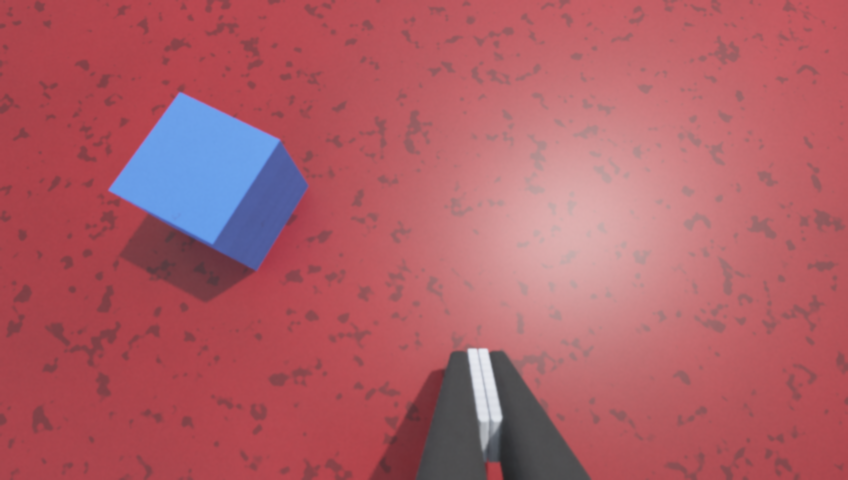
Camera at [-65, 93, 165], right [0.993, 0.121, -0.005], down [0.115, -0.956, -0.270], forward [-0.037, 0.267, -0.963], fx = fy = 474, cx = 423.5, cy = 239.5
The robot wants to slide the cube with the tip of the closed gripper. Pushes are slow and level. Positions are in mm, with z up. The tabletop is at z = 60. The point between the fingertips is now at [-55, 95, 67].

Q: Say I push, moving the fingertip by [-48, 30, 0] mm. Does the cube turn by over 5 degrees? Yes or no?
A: Yes
